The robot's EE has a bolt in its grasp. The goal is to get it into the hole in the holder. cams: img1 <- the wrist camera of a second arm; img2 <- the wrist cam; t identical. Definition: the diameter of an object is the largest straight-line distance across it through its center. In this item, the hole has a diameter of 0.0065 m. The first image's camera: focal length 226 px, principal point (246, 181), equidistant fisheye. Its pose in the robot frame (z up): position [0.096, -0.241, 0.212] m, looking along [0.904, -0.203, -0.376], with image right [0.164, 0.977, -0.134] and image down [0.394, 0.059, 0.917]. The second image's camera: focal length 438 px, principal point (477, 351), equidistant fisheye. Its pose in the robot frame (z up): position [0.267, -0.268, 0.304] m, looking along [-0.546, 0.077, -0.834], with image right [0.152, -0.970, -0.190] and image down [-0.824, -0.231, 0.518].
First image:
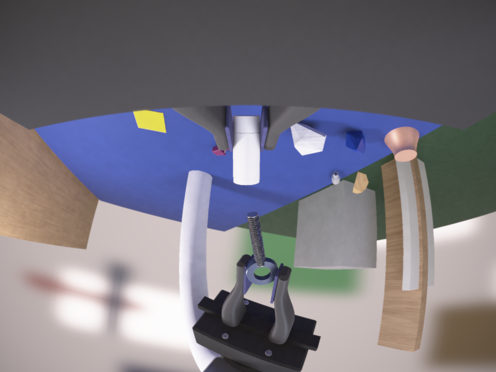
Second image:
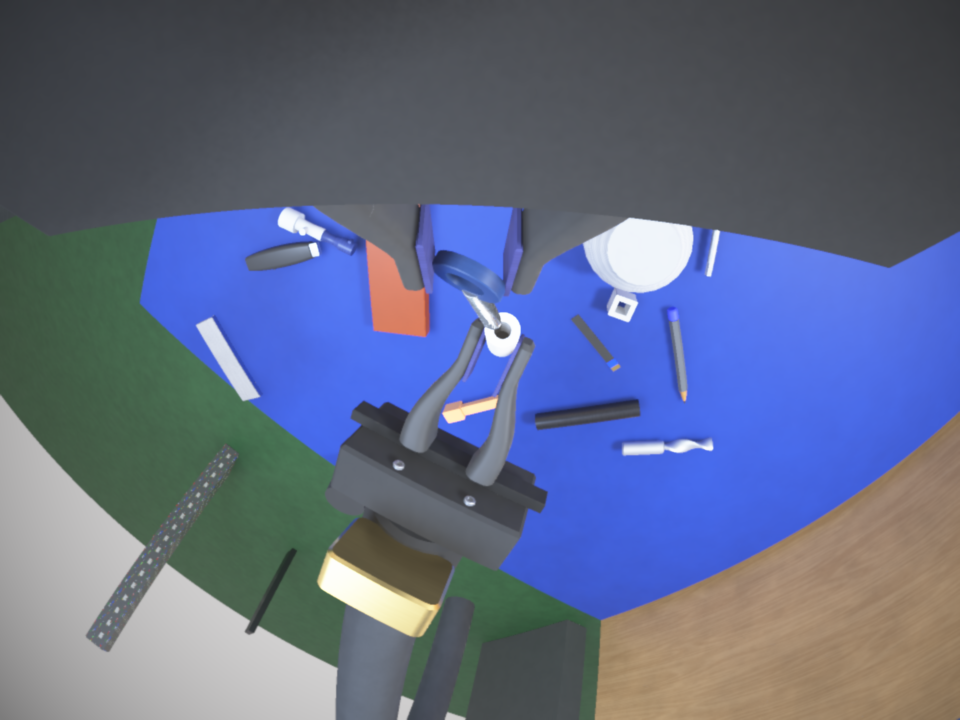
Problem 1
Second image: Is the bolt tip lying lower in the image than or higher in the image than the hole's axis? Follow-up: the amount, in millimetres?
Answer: 0.1 mm higher
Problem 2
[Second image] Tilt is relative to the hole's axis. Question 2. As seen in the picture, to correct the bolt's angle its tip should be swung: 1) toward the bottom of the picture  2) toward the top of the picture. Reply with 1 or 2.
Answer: 2
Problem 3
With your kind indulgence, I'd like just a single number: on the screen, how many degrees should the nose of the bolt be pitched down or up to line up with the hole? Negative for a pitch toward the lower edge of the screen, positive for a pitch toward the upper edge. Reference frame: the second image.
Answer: +5°
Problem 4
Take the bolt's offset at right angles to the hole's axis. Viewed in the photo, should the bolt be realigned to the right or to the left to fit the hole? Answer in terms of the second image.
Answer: Right
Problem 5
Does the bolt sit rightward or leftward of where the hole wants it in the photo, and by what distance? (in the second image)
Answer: Leftward, 3.2 mm
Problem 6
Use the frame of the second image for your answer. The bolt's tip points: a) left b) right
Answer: b
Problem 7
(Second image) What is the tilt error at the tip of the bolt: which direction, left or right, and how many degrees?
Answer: Right, 8°
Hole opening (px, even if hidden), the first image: (246, 181)
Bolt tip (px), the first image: (252, 214)
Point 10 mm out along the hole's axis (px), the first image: (246, 201)
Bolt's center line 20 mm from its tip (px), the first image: (258, 247)
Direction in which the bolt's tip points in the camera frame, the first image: [-0.16, -0.94, -0.30]
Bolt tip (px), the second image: (492, 321)
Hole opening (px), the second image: (502, 329)
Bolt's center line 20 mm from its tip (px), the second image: (481, 300)
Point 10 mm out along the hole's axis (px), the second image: (502, 324)
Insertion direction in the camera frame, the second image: [0.05, 0.12, 0.99]
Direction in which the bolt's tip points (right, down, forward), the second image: [0.18, 0.21, 0.96]
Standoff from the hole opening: 16.3 mm
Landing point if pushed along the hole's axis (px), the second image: (493, 329)
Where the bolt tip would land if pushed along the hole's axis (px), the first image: (252, 182)
